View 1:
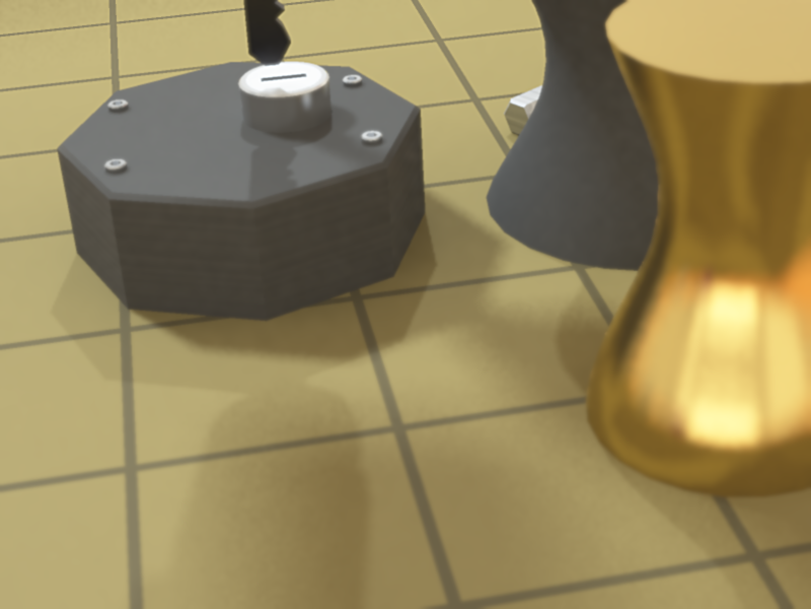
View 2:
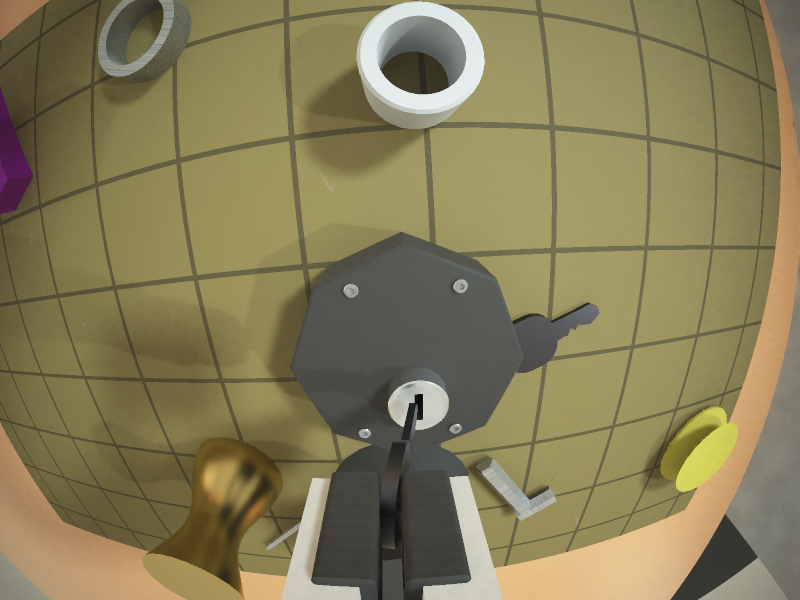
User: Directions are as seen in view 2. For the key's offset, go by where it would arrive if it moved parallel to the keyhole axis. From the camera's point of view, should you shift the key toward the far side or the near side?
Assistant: The far side
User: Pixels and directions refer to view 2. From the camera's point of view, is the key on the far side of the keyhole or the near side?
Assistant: The near side
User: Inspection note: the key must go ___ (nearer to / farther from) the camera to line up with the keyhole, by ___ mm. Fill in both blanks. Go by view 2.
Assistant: Farther from, 2.2 mm
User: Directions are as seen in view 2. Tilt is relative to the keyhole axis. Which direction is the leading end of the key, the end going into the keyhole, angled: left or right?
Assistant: right
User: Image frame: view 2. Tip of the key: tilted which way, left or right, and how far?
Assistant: 10° to the right
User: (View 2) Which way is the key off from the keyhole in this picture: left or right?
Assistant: left
